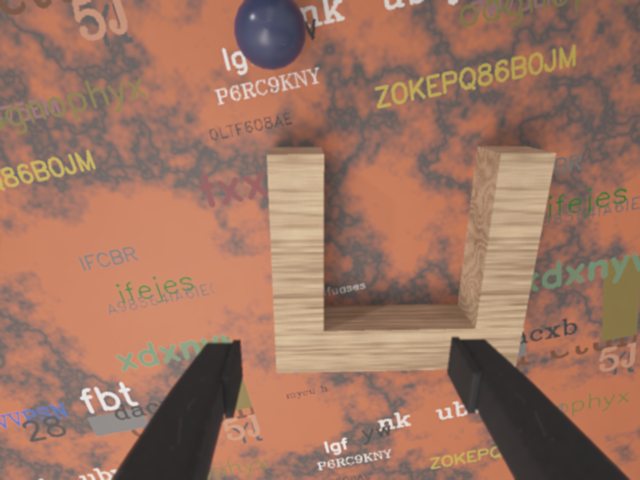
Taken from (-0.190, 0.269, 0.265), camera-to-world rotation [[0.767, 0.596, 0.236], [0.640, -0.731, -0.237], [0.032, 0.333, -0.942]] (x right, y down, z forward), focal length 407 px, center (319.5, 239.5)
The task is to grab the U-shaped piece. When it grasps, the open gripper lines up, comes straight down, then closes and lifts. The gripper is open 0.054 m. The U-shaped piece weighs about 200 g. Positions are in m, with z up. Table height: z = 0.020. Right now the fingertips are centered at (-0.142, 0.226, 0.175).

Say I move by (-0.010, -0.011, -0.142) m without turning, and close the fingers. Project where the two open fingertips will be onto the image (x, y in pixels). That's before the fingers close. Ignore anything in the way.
(253, 215) and (344, 214)

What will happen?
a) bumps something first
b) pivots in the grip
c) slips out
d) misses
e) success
e
